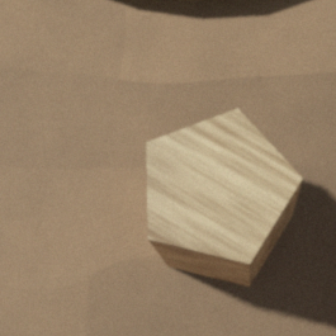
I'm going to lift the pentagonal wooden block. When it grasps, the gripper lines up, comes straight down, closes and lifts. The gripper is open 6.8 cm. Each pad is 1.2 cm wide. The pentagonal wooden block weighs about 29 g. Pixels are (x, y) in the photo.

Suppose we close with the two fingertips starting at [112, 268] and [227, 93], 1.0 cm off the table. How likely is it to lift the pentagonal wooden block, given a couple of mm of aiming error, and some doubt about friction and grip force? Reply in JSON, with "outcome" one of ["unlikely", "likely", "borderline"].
{"outcome": "unlikely"}
